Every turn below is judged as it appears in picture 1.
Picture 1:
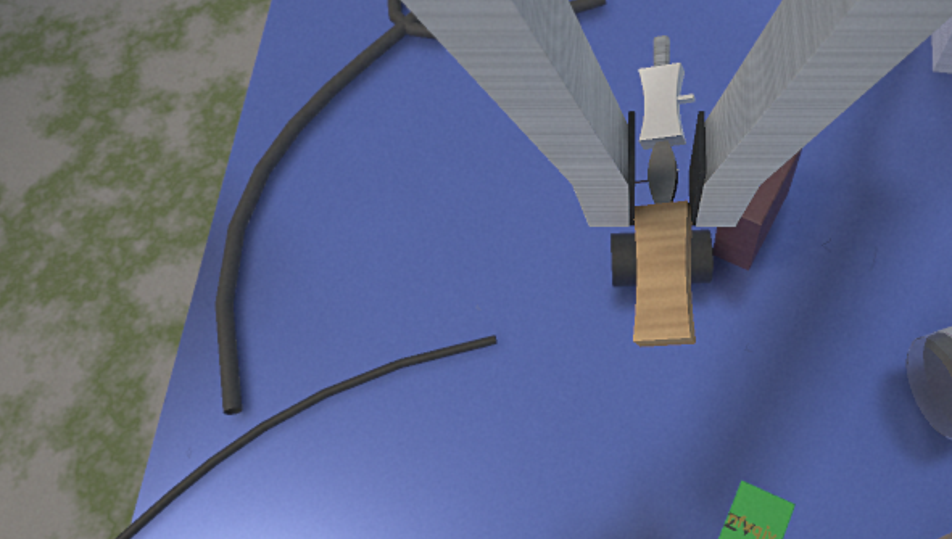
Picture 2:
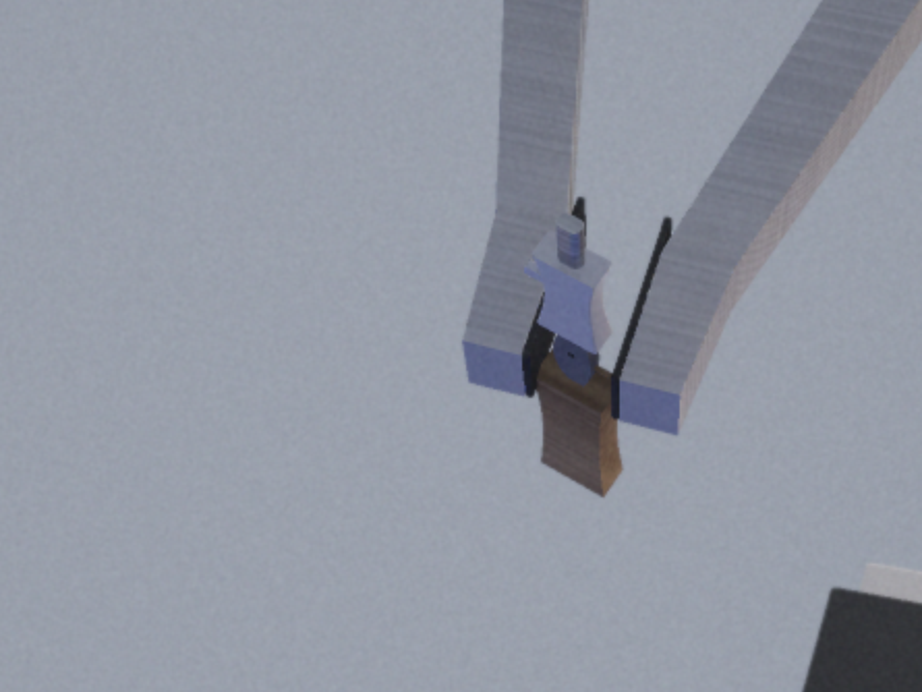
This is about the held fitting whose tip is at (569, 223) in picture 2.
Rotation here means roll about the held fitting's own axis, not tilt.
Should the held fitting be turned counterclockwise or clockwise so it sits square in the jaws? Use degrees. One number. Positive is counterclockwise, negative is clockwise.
-16

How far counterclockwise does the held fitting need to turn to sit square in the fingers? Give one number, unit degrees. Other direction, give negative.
-16
